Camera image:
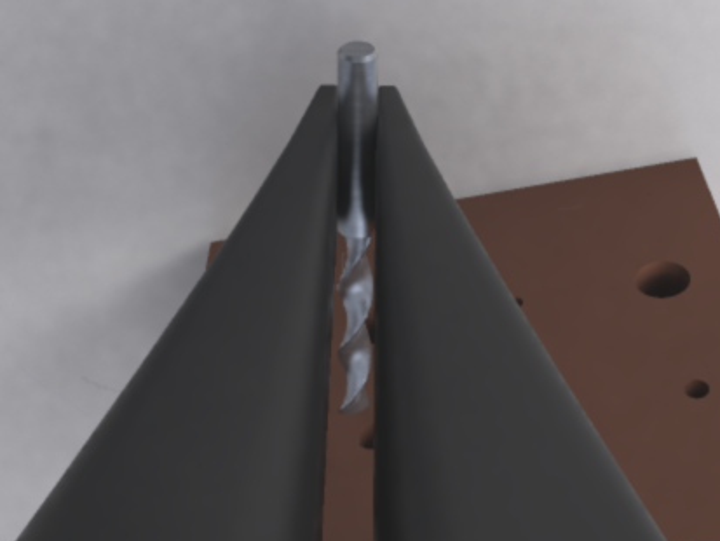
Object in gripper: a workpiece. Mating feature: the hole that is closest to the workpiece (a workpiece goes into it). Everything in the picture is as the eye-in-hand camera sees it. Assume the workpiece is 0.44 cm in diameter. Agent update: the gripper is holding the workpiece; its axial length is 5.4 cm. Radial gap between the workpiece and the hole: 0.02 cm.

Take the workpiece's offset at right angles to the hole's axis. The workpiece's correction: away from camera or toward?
Away from the camera.
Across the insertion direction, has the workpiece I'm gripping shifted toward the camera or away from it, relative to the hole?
It has shifted toward the camera.
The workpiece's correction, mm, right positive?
1.4 mm
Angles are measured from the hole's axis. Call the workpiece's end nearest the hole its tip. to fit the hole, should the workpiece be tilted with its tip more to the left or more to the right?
right
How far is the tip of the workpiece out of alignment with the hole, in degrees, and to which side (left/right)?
13.5 degrees, left
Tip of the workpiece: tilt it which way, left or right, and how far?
13.5° to the right
